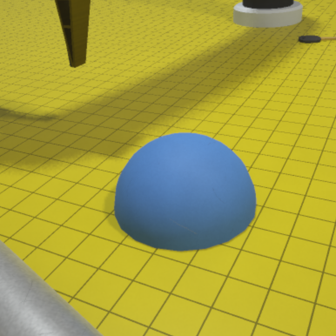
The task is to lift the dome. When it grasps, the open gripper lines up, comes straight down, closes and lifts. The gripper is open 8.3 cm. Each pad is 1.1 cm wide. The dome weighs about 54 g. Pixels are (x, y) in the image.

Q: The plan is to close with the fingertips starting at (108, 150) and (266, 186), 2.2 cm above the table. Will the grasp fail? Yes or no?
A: Yes
